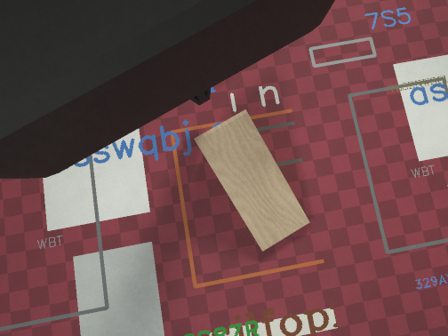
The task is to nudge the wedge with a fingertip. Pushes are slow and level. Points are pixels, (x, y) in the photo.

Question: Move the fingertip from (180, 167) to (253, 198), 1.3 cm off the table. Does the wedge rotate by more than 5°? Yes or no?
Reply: Yes
